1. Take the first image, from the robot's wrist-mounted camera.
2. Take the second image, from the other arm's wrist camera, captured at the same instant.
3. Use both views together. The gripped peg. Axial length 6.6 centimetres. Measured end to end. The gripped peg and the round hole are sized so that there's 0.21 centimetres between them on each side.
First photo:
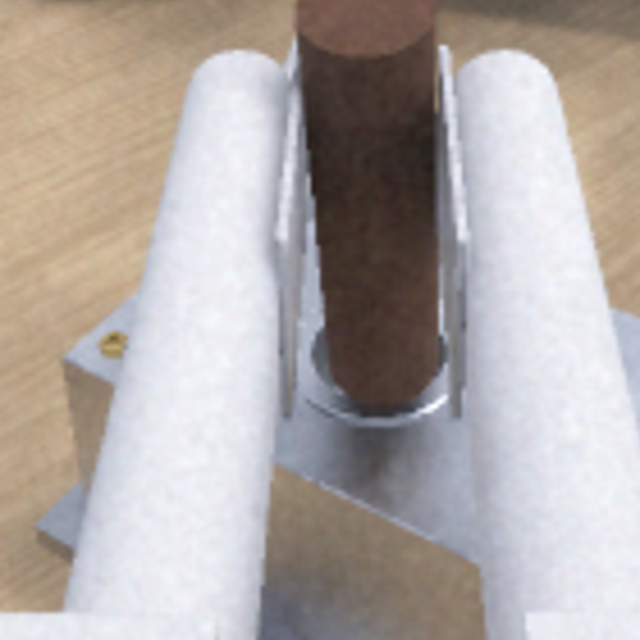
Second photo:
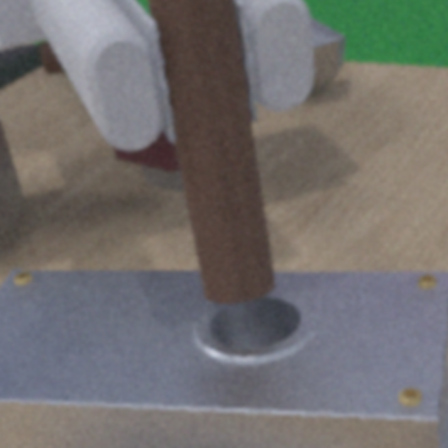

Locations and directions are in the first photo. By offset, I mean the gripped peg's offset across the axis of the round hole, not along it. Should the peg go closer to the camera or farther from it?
Farther

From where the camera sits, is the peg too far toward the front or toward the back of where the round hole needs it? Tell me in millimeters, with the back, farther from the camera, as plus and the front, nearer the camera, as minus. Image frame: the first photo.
-6.3 mm

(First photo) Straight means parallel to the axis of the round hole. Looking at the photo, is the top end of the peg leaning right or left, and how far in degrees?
Left, 1.7°

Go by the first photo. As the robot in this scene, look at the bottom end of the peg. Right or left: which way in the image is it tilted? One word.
right

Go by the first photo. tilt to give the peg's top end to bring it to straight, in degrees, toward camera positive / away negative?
-11.2°

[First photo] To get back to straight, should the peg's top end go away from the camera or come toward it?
Away
